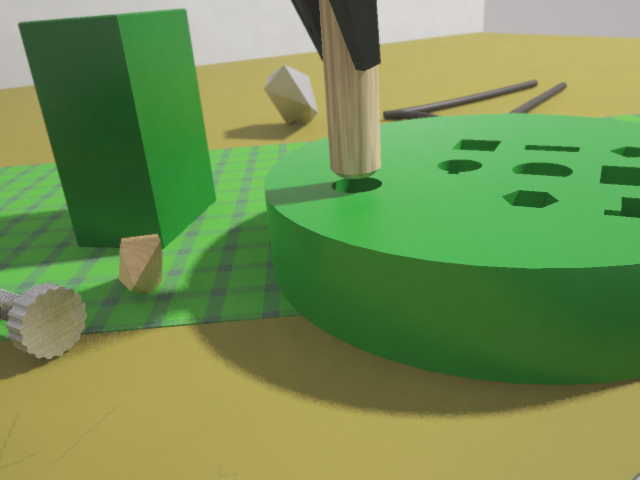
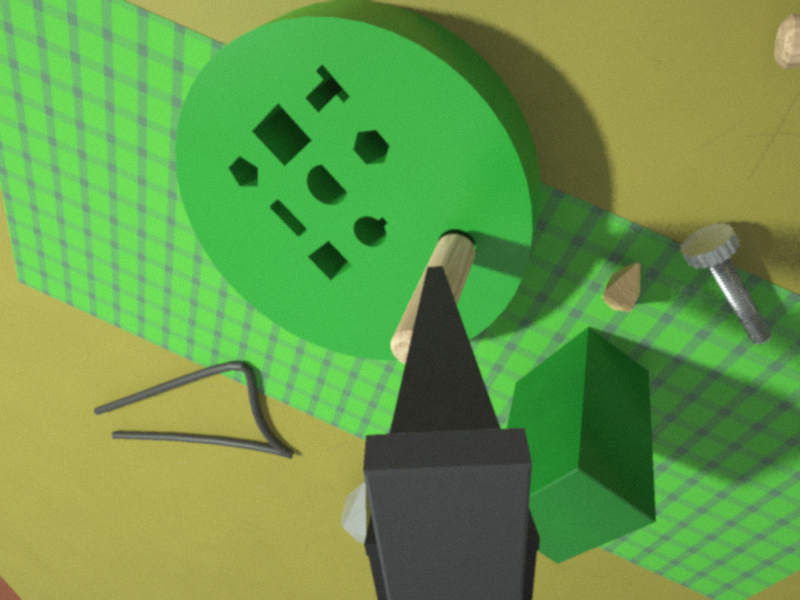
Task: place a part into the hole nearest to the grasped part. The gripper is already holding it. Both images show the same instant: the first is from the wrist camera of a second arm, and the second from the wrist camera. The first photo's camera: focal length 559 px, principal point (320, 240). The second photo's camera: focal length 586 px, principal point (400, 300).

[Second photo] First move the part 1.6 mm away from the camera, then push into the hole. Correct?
Yes. It's already straight, so go ahead.
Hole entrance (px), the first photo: (356, 184)
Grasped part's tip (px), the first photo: (355, 173)
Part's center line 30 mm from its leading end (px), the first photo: (350, 70)
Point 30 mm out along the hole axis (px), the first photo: (351, 84)
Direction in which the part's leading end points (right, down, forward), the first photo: [0.07, 0.91, 0.40]
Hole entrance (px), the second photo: (457, 246)
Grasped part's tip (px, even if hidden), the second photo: (456, 248)
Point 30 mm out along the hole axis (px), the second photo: (438, 289)
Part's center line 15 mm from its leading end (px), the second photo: (447, 269)
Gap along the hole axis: 4.1 mm
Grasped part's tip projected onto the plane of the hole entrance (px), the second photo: (459, 243)
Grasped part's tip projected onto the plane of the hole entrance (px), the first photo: (356, 186)
